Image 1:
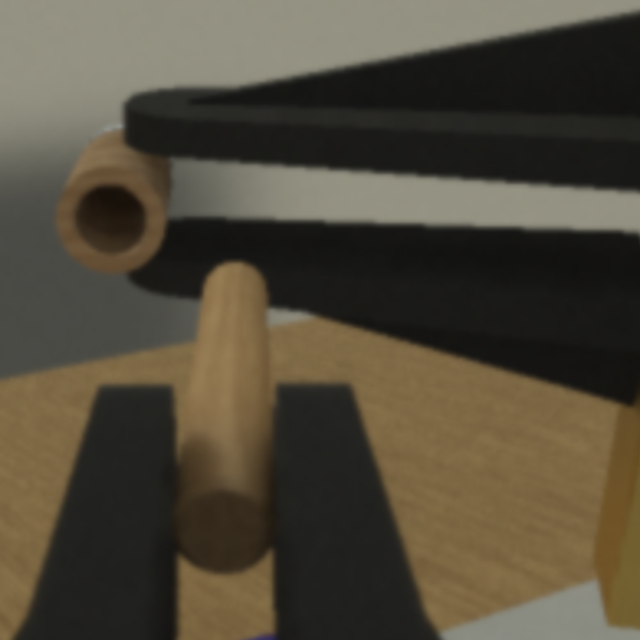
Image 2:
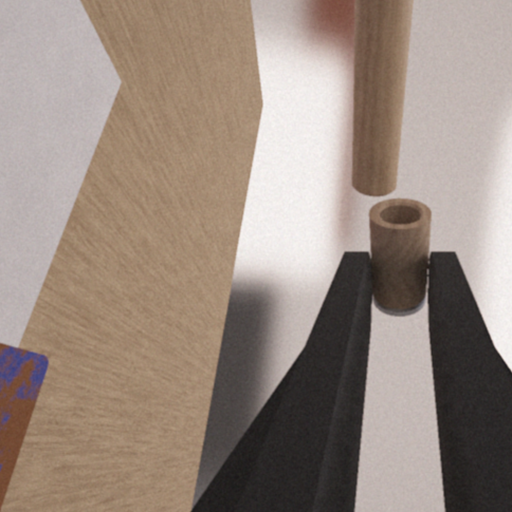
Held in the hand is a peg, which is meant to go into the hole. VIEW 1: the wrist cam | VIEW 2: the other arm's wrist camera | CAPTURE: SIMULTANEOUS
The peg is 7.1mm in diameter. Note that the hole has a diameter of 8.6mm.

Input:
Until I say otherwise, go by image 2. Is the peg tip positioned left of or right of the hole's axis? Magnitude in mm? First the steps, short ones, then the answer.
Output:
Leading end at (374, 188), hole at (400, 212)
Gap along the axis ≈ 12.7 mm
Pushed straight in, it lands at (376, 253)
Its miss has a component of 24.3 px left
Scale that way ≈ 5.15 px/mm
Offset = 24.3 / 5.15 = 4.7 mm
Answer: 4.7 mm left

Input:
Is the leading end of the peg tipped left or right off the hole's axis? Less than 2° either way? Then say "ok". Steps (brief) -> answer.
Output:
Leading end at (374, 188)
20 mm back along its center line: (381, 45)
If it were straight, that would be at (369, 45)
The difference has a component of 12.6 px right
At about 7.77 px/mm, that's 12.6 / 7.77 = 1.6 mm
Its rear end leans asin(1.6 / 20) = 5° that way, so its leading end points left
Answer: left

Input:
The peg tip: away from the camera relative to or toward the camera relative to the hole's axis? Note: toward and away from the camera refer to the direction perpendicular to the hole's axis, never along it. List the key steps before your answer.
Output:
Image 2: leading end at (374, 188), hole at (400, 212)
Image 1: leading end at (235, 292), hole at (110, 221)
Let g be the gap along the axis, d the offset away from image 2's camera, and s the offset to the right in image 2
s ≈ -4.7 mm
In image 2 it looks 3.8 mm out along the axis: 0.87 g + 0.49 d + 0.02 s = 3.8
In image 1 it looks 15.7 mm across the axis (right is positive): -0.94 d - 0.34 s = 15.7
Solving: g = 12.9 mm, d = -15.0 mm
Answer: toward

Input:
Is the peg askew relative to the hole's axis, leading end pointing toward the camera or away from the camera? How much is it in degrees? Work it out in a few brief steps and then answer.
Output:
Leading end at (374, 188)
20 mm back along its center line: (381, 45)
If it were straight, that would be at (369, 45)
The difference has a component of 0.4 px away from the camera
At about 1.2 px/mm, that's 0.4 / 1.2 = 0.3 mm
Its rear end leans asin(0.3 / 20) = 1° that way, so its leading end points toward the camera
Answer: 1° toward
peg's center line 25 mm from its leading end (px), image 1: (231, 359)
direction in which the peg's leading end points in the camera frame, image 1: [0.03, -0.36, 0.93]
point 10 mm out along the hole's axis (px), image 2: (400, 167)
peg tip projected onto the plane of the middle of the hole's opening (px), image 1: (234, 257)

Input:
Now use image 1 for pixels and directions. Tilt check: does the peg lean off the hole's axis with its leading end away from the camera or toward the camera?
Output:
away
